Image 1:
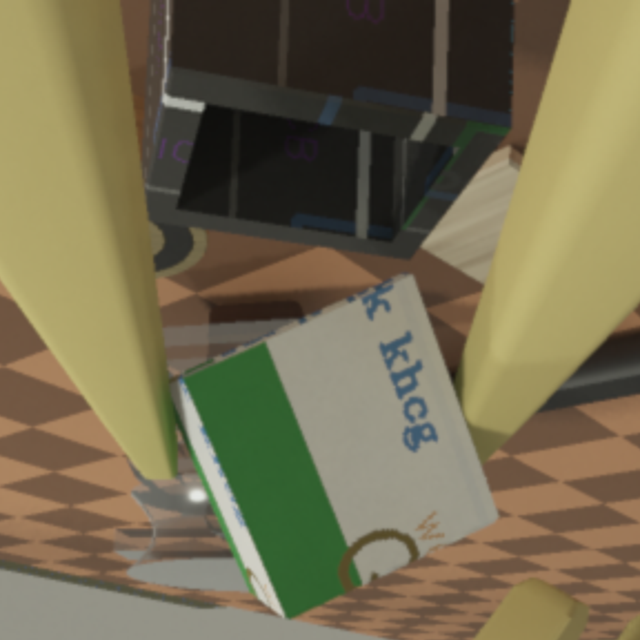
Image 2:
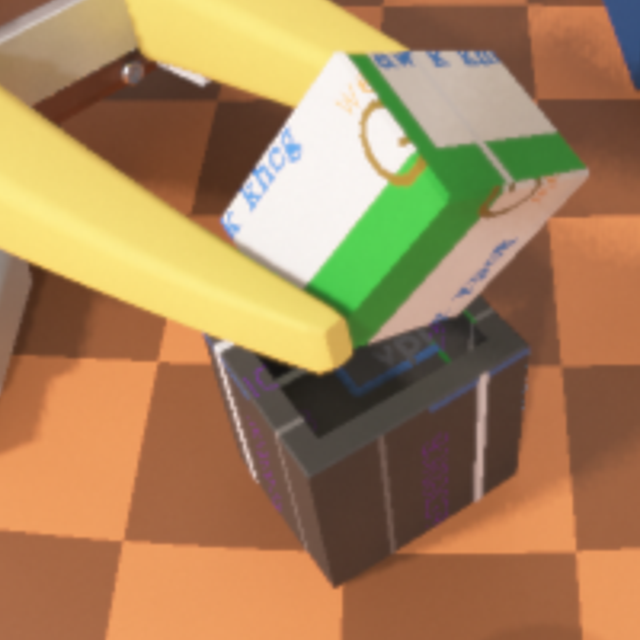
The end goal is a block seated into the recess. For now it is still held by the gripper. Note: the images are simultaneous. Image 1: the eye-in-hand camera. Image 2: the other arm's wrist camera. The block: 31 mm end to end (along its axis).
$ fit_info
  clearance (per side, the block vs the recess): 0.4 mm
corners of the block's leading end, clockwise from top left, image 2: (224,226), (371,201), (450,313), (308,359)

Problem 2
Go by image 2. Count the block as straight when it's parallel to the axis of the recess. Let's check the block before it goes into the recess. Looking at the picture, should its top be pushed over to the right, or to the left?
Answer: Left
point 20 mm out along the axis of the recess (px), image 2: (353,247)
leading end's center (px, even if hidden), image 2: (342,272)
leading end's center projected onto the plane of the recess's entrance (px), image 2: (352,354)
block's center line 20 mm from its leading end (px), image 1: (336,484)

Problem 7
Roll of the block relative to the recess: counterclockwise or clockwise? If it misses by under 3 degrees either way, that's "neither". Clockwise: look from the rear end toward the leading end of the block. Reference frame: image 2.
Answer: counterclockwise

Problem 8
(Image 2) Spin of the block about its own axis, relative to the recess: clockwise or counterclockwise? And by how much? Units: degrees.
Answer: 4 degrees counterclockwise
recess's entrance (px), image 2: (362,336)
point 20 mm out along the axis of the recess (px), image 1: (302,340)

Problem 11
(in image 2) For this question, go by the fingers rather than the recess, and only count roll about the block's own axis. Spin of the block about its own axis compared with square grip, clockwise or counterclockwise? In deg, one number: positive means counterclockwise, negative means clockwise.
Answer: -12
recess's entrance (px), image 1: (308,180)
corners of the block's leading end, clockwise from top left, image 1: (163,381), (184,371), (404,272), (352,296)
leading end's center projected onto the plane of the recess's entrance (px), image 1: (281,184)
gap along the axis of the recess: 18.4 mm
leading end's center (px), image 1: (275,330)
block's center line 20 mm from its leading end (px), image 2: (423,174)
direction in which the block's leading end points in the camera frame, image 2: [-0.55, 0.68, 0.49]

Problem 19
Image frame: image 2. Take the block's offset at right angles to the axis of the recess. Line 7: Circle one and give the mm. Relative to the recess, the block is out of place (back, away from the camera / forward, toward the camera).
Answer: Forward, toward the camera, 3.0 mm

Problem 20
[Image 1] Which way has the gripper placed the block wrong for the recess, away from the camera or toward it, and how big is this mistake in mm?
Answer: Away from the camera, 1.1 mm.

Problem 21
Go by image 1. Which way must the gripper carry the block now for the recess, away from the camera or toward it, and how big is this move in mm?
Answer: Toward the camera, 1.1 mm.
